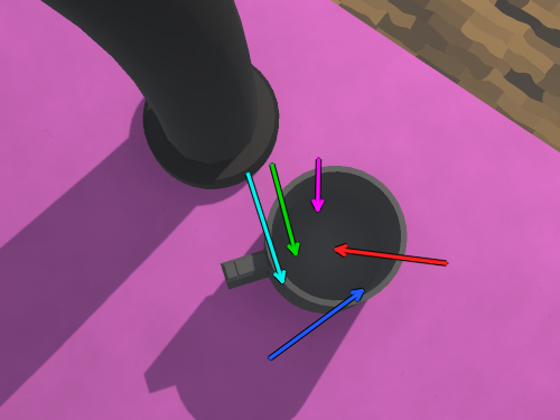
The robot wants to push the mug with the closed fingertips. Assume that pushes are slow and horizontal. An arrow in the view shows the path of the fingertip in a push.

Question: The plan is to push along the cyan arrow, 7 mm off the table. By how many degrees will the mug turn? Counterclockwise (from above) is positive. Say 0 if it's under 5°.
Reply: 41
